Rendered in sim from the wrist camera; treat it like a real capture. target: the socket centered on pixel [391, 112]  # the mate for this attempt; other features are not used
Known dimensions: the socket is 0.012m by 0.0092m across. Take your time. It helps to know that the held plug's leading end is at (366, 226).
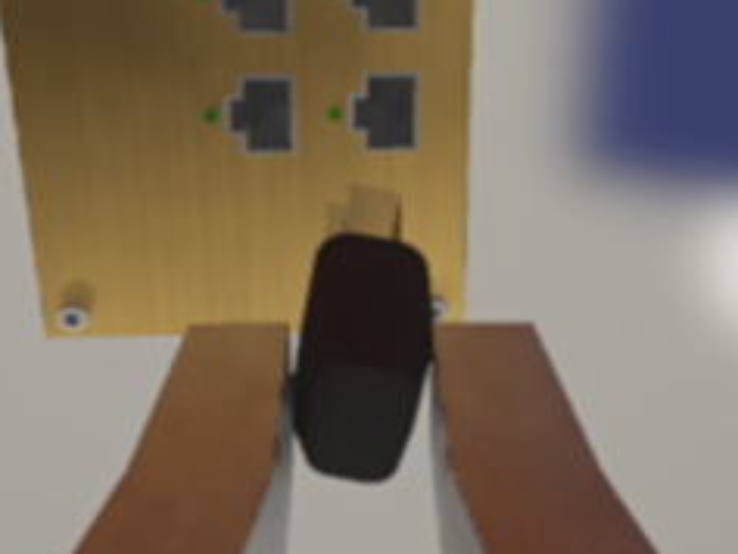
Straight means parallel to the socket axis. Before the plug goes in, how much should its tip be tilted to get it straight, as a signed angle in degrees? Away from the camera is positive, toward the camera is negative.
-3°
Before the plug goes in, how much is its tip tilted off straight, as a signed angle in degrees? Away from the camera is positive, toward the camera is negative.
+3°
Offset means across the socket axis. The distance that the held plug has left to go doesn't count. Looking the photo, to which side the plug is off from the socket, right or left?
Left
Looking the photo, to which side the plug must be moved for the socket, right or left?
Right
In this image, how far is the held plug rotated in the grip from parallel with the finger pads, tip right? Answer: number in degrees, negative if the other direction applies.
+2
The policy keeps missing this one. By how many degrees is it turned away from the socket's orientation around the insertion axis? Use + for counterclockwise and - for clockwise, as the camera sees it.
-11°
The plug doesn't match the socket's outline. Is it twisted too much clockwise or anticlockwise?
clockwise
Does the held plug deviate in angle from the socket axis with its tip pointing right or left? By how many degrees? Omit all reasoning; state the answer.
right, 3°
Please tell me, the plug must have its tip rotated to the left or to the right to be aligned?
To the left.
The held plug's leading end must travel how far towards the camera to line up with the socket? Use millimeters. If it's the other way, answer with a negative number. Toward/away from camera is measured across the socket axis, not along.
+4.8
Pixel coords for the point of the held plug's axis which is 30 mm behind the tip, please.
(358, 407)
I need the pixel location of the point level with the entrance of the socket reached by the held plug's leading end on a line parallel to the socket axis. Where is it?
(361, 144)
